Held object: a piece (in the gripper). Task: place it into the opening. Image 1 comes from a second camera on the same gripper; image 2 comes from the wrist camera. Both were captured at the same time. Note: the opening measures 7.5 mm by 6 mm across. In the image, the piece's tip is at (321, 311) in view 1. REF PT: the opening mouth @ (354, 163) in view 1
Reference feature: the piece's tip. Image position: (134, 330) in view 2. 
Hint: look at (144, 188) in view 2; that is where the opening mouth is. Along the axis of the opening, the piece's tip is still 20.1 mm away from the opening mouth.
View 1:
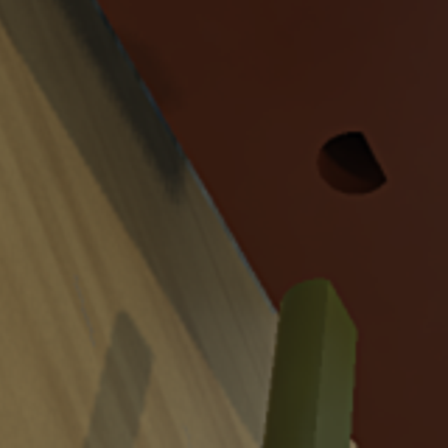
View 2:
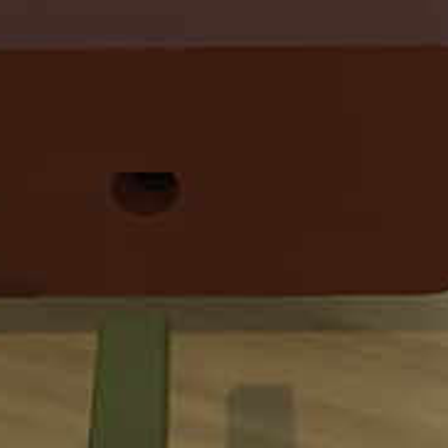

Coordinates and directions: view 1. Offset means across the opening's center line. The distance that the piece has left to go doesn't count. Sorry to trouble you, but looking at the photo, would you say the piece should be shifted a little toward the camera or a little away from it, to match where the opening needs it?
toward
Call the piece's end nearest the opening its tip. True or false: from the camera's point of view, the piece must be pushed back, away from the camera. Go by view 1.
False
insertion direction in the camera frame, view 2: [0.03, -0.38, 0.92]
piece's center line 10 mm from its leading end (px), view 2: (130, 407)
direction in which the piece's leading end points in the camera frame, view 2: [0.01, -0.40, 0.92]
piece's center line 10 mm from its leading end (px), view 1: (313, 399)
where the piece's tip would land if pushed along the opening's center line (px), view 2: (145, 206)
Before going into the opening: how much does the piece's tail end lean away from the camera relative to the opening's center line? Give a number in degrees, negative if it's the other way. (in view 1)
1.4
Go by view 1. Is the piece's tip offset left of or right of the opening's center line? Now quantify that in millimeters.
2.2 mm left
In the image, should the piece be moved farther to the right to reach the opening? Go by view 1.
Yes
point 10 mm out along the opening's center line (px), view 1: (351, 229)
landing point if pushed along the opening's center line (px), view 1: (332, 171)
